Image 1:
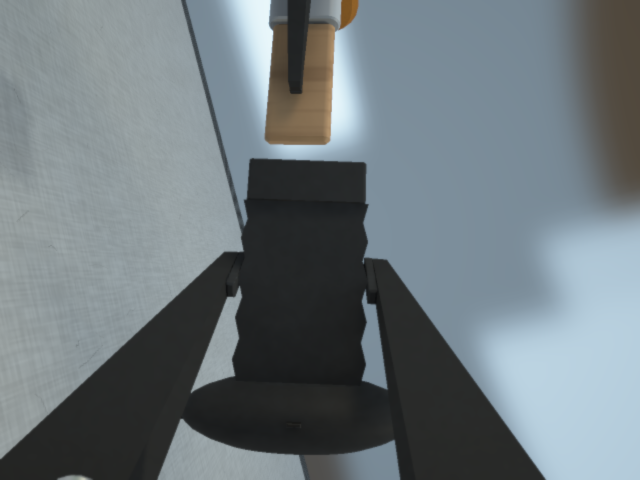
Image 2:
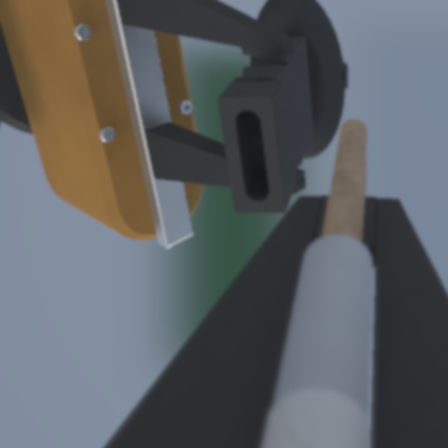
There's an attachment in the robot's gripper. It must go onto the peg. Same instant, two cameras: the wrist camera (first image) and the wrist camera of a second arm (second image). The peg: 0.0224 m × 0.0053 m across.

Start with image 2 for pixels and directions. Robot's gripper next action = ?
Tilt the attachment's tail end 3° to the left, pivoting on its leading end. Twist it 4° anticlockwise, as seen from its tail end. Move the attachment 21 mm to the right and 13 mm nearer to the camera. Then slide it straight on.
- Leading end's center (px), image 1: [308, 168]
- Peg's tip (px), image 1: [297, 143]
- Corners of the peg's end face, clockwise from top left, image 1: [267, 141], [325, 141], [326, 145], [269, 144]
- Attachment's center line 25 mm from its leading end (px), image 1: [304, 260]
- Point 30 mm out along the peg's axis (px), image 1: [291, 229]
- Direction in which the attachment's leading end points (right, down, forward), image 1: [0.04, -0.98, 0.19]
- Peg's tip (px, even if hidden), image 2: [353, 169]
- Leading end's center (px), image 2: [252, 157]
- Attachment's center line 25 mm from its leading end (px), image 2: [274, 118]
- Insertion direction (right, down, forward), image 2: [-0.02, 0.43, -0.90]
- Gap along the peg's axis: 19 mm
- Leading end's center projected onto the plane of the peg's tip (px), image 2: [235, 196]
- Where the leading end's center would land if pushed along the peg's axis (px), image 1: [312, 103]
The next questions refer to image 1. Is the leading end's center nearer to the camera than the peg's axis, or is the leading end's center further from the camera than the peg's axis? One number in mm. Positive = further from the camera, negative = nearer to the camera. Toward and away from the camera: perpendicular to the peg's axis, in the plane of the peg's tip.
-25
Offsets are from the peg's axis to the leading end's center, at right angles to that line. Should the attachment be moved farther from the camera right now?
Yes
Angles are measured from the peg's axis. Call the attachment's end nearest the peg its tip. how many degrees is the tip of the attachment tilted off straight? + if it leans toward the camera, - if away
+3°
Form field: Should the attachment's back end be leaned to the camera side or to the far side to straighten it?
The back end should be leaned 3° to the camera side.
